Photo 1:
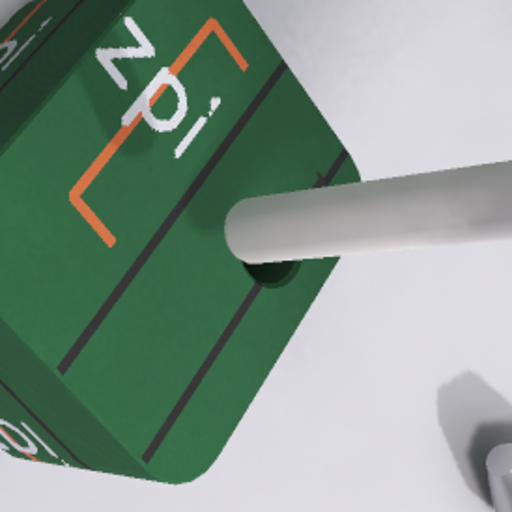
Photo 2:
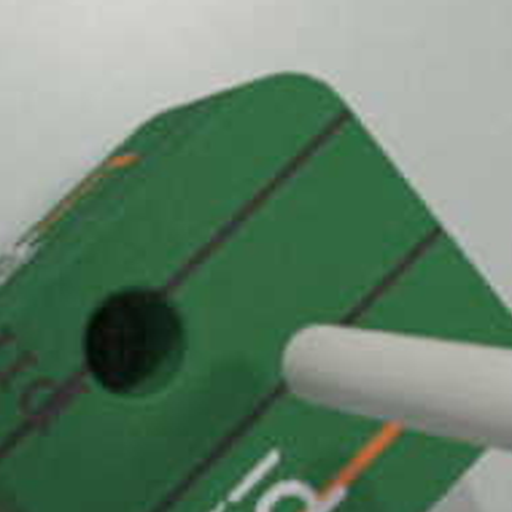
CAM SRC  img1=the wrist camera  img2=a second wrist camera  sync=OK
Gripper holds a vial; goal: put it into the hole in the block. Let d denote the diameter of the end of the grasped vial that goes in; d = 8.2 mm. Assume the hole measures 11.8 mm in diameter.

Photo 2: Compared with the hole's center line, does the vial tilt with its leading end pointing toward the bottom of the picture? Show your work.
Leading end at (315, 363)
30 mm back along its center line: (452, 390)
If it were straight, that would be at (464, 375)
The difference has a component of 15.4 px toward the bottom of the picture
At about 11.55 px/mm, that's 15.4 / 11.55 = 1.3 mm
Its tail end leans asin(1.3 / 30) = 2° that way, so its leading end points toward the top of the picture
So: No

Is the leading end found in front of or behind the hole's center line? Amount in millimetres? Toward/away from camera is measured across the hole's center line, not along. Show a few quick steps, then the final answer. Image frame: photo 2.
Photo 2: leading end at (315, 363), hole at (137, 345)
Photo 1: leading end at (245, 231), hole at (272, 241)
Let g be the gap along the axis, d the offset away from photo 2's camera, and s the offset downward in photo 2
s ≈ 0.6 mm
In photo 2 it looks 18.7 mm out along the axis: 0.33 g + 0.95 d = 18.7
In photo 1 it looks -3.2 mm out along the axis: 0.7 g - 0.71 d + 0.04 s = -3.2
Solving: g = 11.4 mm, d = 15.7 mm
So: 15.7 mm behind

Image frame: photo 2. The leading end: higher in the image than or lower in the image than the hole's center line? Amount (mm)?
0.6 mm lower

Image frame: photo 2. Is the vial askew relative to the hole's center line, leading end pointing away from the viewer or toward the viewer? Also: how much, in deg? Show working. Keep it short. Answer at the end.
If it were straight, the vial would be seen about 25° from end-on
It's seen about 24° from end-on
Its tail end leans 25 - 24 = 1° toward the viewer, so its leading end points away from the viewer
So: 1° away
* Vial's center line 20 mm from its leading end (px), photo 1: (371, 216)
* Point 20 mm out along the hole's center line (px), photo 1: (381, 236)
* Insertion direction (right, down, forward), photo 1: [-0.69, 0.07, 0.72]
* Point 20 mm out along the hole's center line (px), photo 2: (205, 349)
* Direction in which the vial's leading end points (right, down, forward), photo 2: [-0.25, -0.12, 0.96]
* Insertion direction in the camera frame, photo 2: [-0.29, -0.07, 0.95]
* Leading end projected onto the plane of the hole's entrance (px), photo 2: (271, 360)
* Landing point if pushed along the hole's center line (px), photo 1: (185, 235)

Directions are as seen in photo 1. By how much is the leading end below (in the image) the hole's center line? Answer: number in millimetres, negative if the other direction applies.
-1.5

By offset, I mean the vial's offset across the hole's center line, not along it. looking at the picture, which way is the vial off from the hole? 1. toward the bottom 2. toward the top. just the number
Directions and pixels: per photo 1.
2
